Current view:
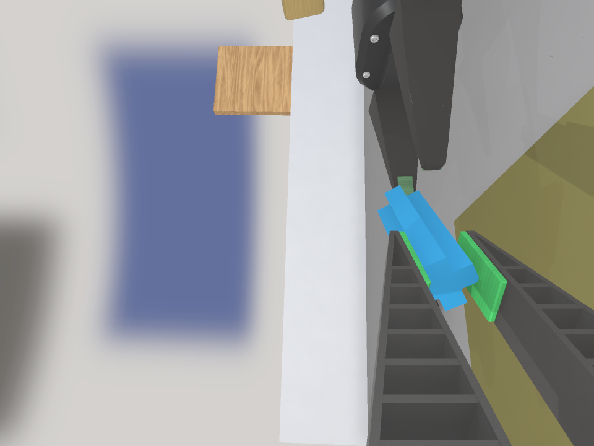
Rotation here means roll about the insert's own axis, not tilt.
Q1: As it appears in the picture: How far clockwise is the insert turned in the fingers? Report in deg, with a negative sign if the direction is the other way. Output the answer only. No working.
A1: -30

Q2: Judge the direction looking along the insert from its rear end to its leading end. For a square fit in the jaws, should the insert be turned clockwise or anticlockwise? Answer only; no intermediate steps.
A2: clockwise

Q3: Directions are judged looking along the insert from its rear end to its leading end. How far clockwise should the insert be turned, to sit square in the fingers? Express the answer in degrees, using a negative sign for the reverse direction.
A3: +30
